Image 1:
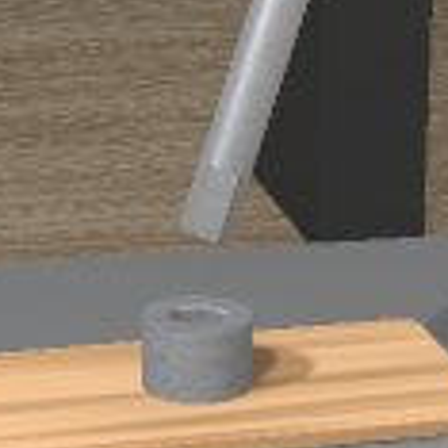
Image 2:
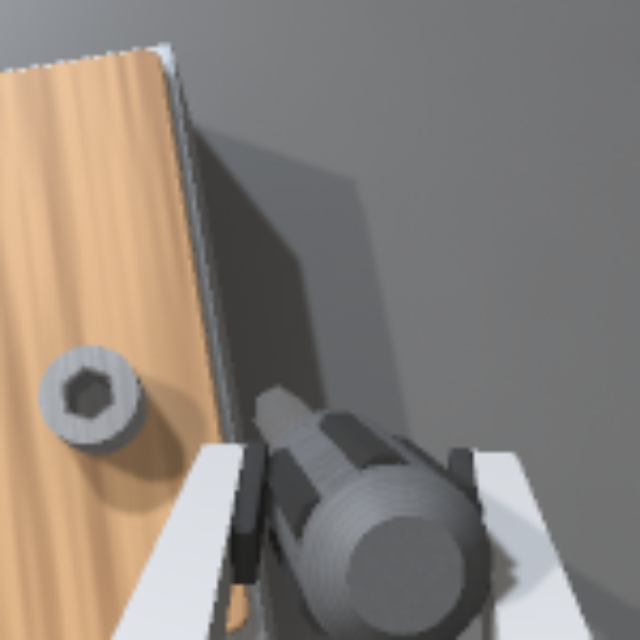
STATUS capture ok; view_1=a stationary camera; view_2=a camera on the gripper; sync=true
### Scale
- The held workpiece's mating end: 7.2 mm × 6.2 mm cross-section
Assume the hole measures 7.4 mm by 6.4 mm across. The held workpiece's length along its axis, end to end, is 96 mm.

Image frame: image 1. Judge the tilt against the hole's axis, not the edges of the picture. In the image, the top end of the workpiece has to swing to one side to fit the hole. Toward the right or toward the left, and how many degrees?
Toward the left, 18.2°
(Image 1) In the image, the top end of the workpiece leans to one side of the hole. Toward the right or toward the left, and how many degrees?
Toward the right, 18.2°
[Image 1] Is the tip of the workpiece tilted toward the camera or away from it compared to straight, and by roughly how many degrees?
Toward the camera, 10.9°
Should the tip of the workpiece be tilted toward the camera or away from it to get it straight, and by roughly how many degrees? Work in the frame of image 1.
Away from the camera, 10.9°
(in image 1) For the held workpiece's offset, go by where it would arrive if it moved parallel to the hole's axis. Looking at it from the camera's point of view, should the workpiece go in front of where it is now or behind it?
front
